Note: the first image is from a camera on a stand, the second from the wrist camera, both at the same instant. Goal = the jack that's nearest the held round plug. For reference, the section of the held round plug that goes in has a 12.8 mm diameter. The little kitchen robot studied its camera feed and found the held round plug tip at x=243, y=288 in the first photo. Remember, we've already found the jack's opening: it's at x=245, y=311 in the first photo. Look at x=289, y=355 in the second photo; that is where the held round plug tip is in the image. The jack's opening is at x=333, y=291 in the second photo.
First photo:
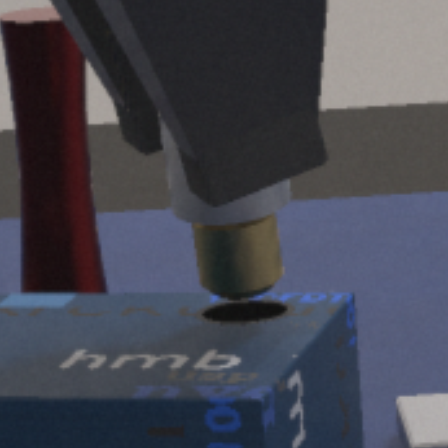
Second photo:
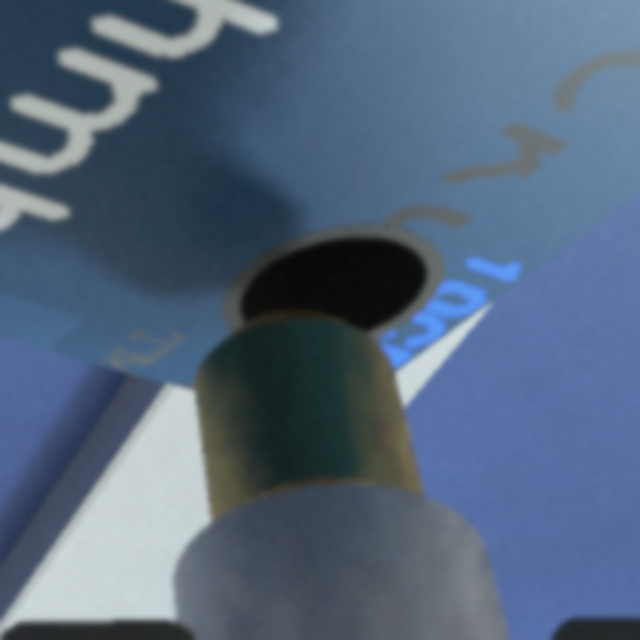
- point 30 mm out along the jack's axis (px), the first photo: x=231, y=120
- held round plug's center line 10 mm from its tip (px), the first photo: x=234, y=227
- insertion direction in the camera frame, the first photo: [0.07, 0.98, 0.17]
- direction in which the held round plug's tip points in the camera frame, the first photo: [0.13, 0.94, 0.30]
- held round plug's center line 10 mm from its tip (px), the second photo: x=317, y=508
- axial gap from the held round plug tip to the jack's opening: 4.9 mm
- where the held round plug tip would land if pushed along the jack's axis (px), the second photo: x=269, y=284
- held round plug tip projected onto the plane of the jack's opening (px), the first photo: x=245, y=319
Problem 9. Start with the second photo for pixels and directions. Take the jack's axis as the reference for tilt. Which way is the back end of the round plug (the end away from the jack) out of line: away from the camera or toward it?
Toward it
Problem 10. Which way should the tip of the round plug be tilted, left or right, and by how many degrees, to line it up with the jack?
Left, 5 degrees
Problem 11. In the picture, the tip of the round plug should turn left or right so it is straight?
left
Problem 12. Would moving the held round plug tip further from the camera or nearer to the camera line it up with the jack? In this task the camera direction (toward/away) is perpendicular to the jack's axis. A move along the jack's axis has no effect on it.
further
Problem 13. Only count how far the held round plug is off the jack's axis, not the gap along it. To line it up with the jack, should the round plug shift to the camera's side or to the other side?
the other side
